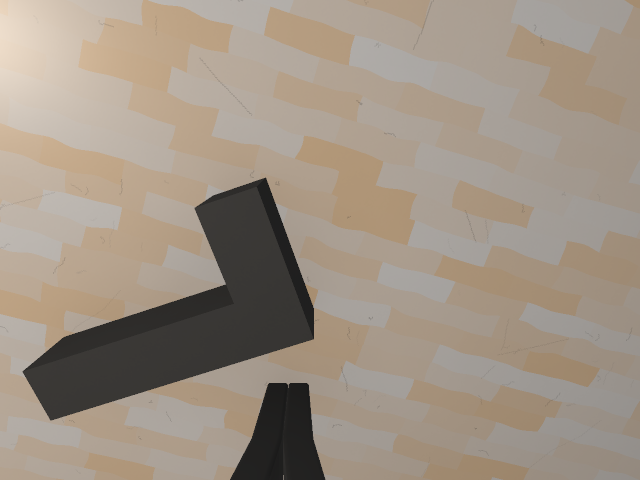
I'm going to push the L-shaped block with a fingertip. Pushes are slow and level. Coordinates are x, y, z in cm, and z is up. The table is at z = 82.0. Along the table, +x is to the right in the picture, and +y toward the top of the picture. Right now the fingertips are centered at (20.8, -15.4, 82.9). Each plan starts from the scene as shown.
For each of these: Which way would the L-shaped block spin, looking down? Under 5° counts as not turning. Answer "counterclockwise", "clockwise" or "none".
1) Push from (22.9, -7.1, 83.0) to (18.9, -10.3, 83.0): none
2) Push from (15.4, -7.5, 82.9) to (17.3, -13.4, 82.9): counterclockwise
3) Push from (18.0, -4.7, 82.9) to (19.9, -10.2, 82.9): clockwise
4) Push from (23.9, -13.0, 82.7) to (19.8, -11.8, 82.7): counterclockwise
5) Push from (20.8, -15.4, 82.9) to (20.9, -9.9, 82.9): counterclockwise
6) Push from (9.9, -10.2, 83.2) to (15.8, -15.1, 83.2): counterclockwise
